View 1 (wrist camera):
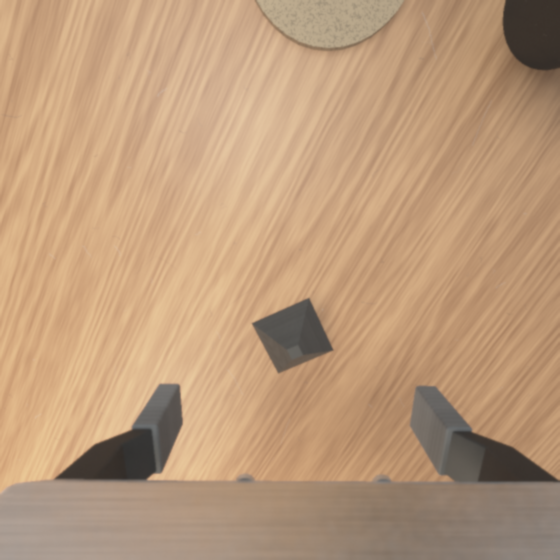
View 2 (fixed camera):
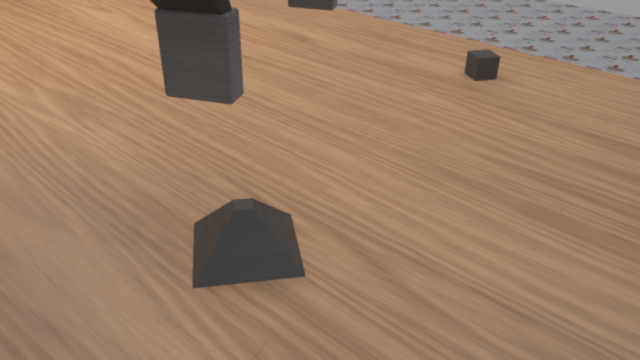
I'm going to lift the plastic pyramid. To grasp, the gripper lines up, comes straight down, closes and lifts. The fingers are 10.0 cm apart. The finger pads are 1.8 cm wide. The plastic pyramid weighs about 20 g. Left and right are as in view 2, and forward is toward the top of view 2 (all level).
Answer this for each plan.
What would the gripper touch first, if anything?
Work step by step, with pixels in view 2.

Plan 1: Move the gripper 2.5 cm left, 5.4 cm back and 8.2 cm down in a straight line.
Path of the gripper's tip: [270, 41] to [196, 307]
Height above the table: 9.6 cm to 1.4 cm
After 8.9 cm, a finger hits the plastic pyramid at [252, 198].
Answer: The plastic pyramid
